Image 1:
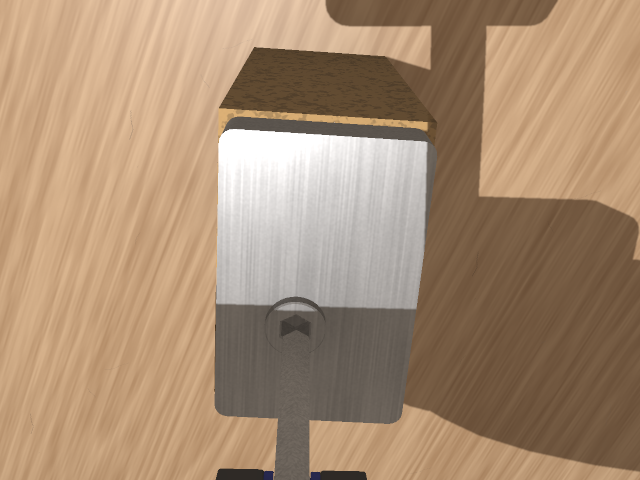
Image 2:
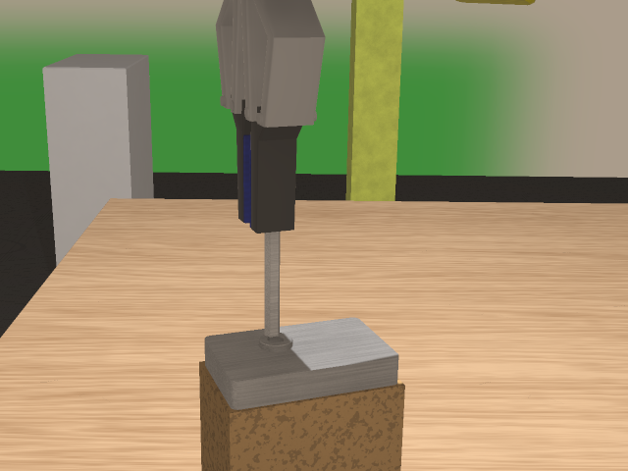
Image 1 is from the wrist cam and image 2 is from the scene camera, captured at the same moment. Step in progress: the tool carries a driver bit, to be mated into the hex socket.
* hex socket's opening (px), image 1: (295, 330)
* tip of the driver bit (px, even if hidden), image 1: (296, 342)
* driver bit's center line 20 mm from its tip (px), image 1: (294, 387)
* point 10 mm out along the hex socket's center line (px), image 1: (294, 350)
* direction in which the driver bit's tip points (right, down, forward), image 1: [-0.02, -0.38, 0.93]
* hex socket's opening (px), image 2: (275, 338)
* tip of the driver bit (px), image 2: (271, 334)
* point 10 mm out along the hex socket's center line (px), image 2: (275, 318)
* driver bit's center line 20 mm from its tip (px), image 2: (272, 294)
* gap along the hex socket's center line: 2.4 mm
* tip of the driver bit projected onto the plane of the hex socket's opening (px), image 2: (271, 339)
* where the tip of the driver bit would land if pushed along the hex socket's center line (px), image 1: (296, 337)
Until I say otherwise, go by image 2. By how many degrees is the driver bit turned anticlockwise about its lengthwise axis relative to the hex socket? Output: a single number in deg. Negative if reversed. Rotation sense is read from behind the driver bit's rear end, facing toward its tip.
1.8
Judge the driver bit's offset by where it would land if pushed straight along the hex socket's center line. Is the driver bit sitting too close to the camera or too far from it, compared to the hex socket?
Too close
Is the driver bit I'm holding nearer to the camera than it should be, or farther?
It's nearer than it should be.
